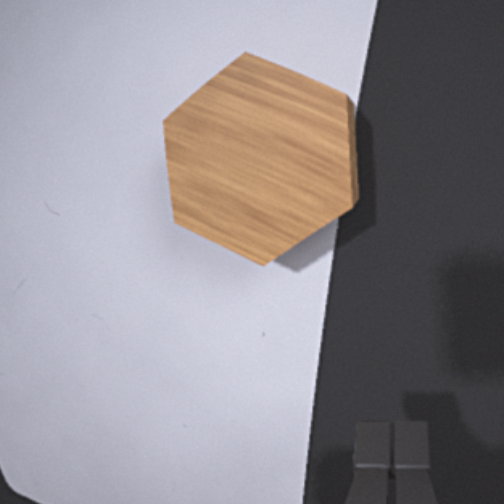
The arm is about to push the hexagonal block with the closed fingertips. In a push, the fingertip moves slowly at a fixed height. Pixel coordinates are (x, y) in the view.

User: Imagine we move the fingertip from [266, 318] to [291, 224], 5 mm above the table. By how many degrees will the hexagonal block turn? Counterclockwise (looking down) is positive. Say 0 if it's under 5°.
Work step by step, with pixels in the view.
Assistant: In the view, it goes mostly up.
The center of mass is at [263, 158]. Projected to the push's height, it's at [268, 157].
The push's line passes right of the center of mass.
Pushing up, right of the center of mass, turns it counterclockwise.
Answer: 8
